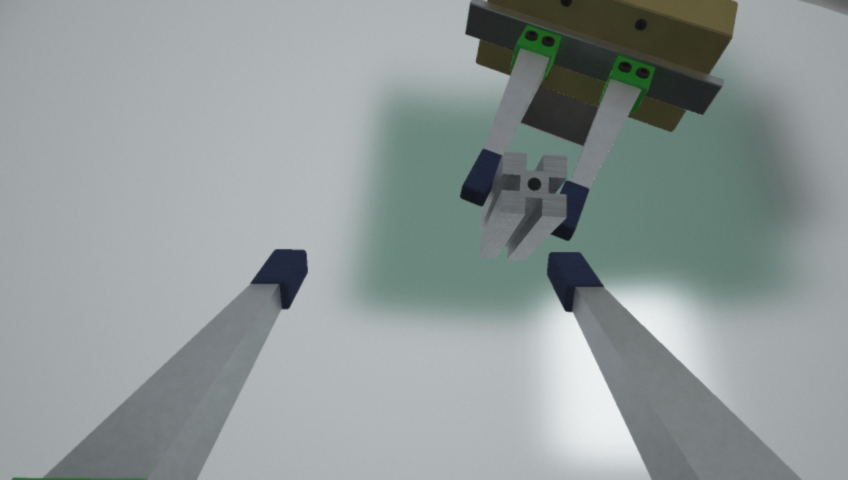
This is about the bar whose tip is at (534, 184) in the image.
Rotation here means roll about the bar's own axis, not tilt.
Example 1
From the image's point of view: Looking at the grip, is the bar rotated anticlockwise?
Yes
